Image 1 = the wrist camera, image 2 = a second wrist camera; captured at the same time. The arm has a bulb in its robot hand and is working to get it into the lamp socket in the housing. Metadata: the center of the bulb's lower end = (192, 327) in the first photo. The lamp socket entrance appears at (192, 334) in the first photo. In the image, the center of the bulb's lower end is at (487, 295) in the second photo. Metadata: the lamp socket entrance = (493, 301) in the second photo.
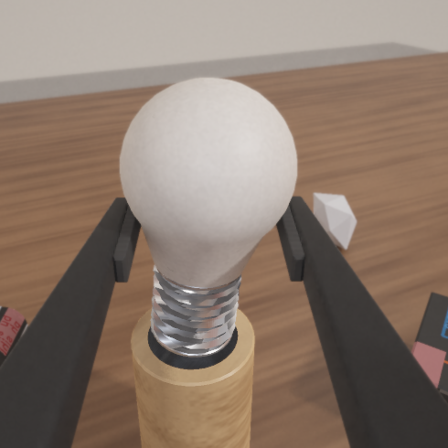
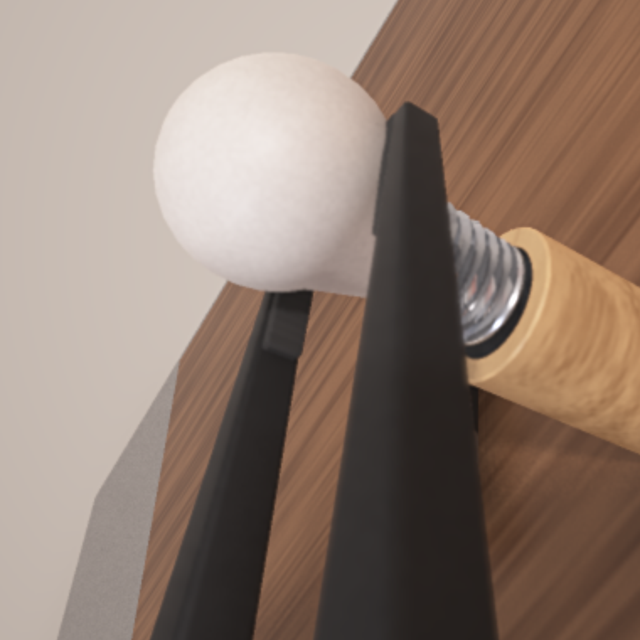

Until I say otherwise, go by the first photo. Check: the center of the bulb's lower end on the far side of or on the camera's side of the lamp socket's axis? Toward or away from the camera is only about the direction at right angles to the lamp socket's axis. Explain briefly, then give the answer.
The first photo: leading end at (192, 327), lamp socket at (192, 334)
The second photo: leading end at (487, 295), lamp socket at (493, 301)
Let g be the gap along the axis, d the offset away from the first photo's camera, and s the offset to the right in the first photo
s ≈ -0.1 mm
In the first photo it looks 1.3 mm out along the axis: 0.72 g + 0.69 d = 1.3
In the second photo it looks -0.5 mm across the axis (down is positive): -0.67 d - 0.74 s = -0.5
Solving: g = 1.0 mm, d = 0.9 mm
Answer: far side

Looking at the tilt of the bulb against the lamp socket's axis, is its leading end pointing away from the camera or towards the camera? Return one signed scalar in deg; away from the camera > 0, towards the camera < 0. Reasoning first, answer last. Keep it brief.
Leading end at (192, 327)
50 mm back along its center line: (216, 82)
If it were straight, that would be at (185, 80)
The difference has a component of 0.8 px towards the camera
At about 1.58 px/mm, that's 0.8 / 1.58 = 0.5 mm
Its tail end leans asin(0.5 / 50) = 1° that way, so its leading end points away from the camera
Answer: 1

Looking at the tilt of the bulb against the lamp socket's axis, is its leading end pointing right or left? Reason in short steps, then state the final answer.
Leading end at (192, 327)
50 mm back along its center line: (216, 82)
If it were straight, that would be at (185, 80)
The difference has a component of 31.3 px right
At about 6.46 px/mm, that's 31.3 / 6.46 = 4.8 mm
Its tail end leans asin(4.8 / 50) = 6° that way, so its leading end points left
Answer: left
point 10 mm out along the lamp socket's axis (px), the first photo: (191, 294)
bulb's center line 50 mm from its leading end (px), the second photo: (173, 110)
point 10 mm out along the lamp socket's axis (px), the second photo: (438, 275)
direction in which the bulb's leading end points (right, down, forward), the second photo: [0.73, 0.47, 0.49]
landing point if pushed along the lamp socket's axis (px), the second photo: (492, 297)
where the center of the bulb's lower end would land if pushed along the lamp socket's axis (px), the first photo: (192, 330)
